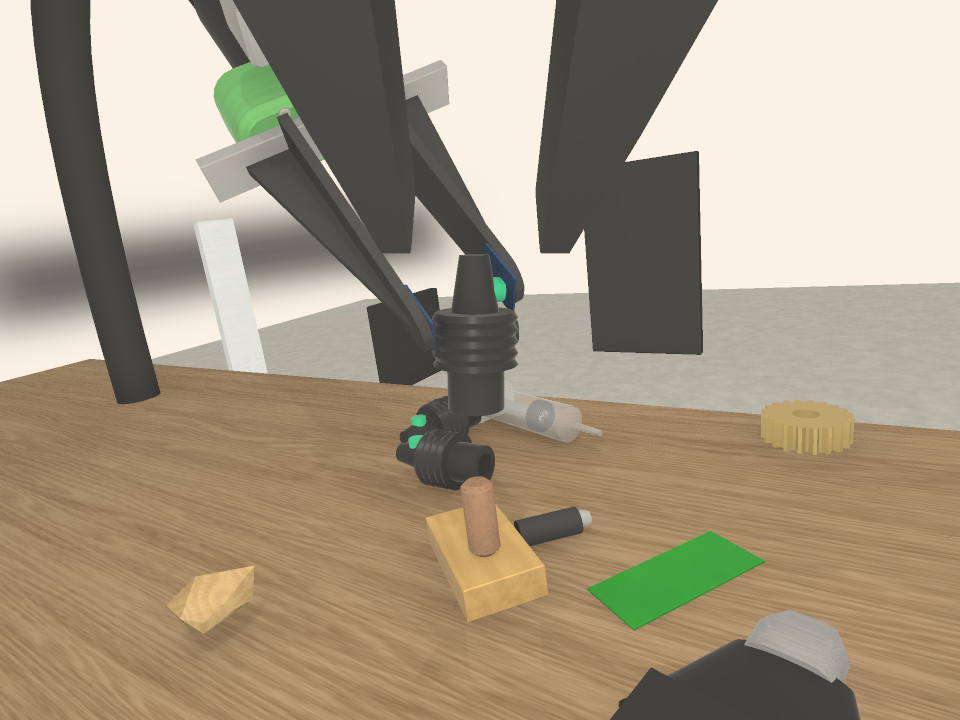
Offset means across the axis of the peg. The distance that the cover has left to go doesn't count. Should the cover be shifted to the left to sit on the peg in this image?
Yes
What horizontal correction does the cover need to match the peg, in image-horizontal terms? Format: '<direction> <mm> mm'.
left 3.8 mm
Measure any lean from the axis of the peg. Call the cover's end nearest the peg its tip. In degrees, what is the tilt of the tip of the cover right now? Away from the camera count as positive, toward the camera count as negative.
-2°
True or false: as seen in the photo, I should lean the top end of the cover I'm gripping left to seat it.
True
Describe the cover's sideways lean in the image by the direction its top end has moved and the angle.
Right, 6°
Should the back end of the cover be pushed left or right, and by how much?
Left, 6°
